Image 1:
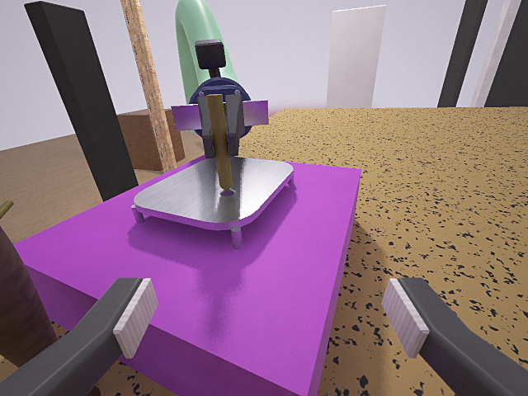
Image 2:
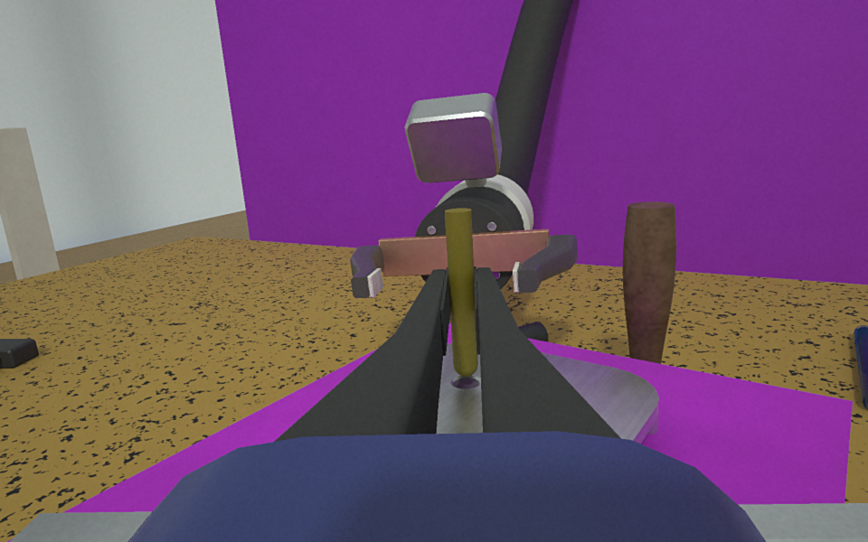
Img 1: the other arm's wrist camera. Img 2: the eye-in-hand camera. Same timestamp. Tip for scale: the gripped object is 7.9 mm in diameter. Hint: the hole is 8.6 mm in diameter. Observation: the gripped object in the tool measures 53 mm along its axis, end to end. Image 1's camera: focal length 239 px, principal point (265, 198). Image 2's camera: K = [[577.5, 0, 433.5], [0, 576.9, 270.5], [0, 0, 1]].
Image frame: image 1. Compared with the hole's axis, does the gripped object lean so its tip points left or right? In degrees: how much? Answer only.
0°
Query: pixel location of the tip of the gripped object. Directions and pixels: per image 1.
(226, 189)
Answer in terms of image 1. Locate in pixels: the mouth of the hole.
(227, 192)
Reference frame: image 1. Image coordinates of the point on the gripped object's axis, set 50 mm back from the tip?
(215, 100)
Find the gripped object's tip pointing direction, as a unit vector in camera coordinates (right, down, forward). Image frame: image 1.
[0.04, 0.88, 0.46]
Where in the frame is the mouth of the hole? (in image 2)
(466, 381)
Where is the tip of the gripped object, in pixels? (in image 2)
(466, 375)
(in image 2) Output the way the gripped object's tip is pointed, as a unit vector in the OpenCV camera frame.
[0.06, 0.97, 0.25]
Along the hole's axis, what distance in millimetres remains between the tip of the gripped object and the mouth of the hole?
2.2 mm
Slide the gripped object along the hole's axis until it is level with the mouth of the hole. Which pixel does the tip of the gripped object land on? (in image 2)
(466, 381)
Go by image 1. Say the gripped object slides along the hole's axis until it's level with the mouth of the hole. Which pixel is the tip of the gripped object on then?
(227, 192)
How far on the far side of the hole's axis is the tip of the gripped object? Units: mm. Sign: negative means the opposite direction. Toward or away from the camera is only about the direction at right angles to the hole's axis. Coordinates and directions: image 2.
0.0
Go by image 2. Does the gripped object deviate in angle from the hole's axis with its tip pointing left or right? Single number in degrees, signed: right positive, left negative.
0
